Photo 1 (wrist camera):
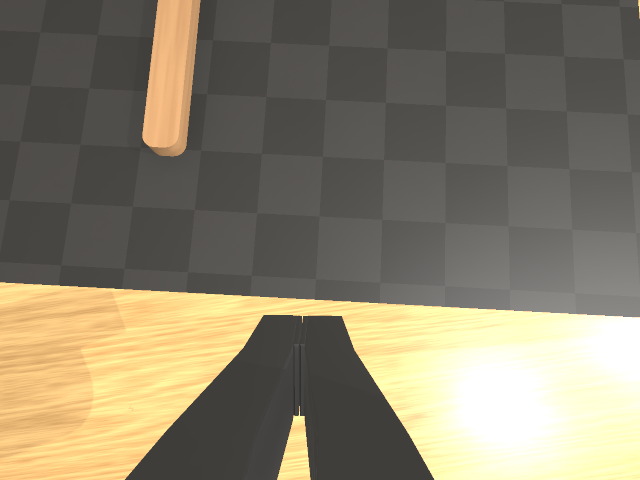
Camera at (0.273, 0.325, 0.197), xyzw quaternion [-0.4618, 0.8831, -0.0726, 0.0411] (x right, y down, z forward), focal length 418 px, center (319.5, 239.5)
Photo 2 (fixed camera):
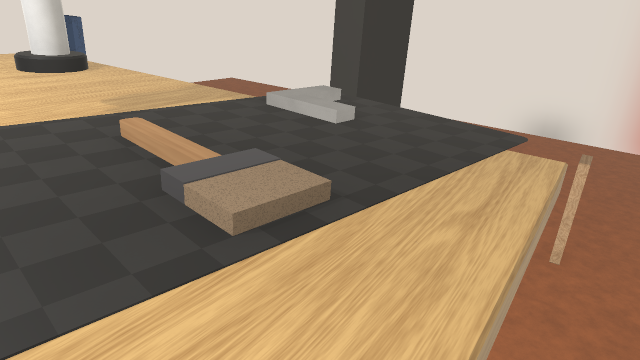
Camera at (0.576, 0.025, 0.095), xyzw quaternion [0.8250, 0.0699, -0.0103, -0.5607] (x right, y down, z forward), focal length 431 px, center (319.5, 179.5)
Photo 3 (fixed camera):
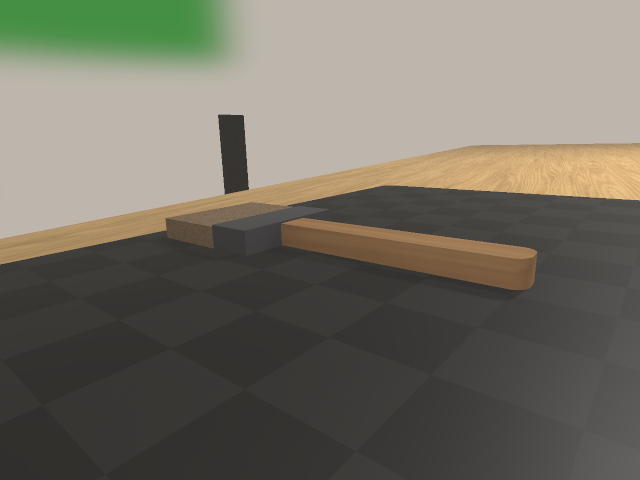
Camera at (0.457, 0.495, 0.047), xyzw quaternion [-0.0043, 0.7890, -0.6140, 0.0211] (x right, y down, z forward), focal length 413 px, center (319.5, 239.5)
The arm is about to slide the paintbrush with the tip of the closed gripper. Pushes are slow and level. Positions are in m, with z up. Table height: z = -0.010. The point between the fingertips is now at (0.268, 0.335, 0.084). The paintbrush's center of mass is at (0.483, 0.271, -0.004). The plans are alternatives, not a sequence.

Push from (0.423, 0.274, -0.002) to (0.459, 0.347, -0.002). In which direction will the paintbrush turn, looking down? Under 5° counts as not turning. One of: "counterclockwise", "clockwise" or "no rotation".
clockwise

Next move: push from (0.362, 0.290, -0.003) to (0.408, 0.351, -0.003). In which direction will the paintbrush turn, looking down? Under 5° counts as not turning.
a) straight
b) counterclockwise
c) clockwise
c

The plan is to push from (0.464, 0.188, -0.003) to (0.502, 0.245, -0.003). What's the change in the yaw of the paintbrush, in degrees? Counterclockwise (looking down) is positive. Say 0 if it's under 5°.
15

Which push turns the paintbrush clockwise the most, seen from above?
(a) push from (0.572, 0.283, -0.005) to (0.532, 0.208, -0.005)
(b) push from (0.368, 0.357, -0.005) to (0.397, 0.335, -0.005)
(a)

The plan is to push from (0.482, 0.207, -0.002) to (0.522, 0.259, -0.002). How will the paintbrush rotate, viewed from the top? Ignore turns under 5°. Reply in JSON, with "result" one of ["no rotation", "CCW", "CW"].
{"result": "CCW"}

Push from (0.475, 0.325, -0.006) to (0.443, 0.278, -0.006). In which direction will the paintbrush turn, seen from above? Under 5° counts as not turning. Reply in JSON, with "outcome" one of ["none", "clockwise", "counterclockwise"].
{"outcome": "counterclockwise"}

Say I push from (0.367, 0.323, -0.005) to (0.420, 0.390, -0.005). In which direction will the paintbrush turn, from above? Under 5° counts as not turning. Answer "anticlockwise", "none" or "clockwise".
clockwise
